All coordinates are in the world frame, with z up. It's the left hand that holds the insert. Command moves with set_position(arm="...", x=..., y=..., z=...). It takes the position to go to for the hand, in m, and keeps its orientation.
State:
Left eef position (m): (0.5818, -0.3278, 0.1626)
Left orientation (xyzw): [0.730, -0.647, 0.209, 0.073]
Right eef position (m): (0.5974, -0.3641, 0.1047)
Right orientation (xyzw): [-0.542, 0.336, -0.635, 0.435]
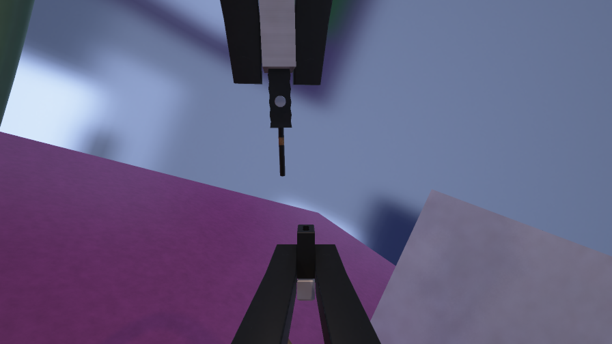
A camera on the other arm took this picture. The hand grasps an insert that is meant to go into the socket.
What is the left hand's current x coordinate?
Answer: 0.5818
